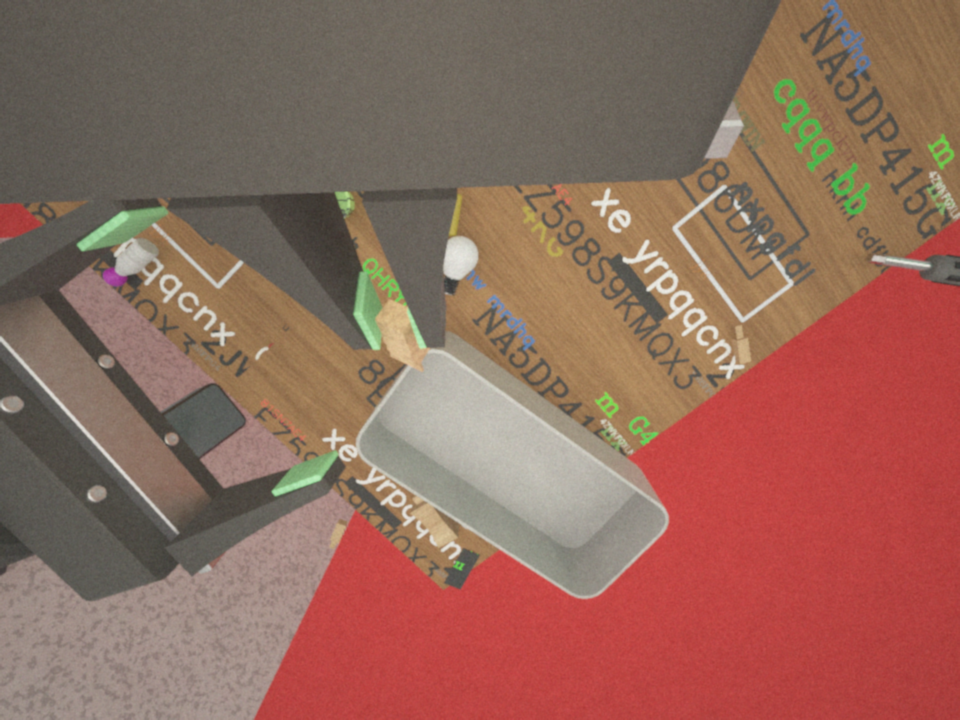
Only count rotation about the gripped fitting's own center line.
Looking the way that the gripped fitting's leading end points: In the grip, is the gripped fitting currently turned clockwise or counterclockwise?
clockwise

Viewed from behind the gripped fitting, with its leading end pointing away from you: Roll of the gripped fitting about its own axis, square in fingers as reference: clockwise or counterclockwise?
clockwise
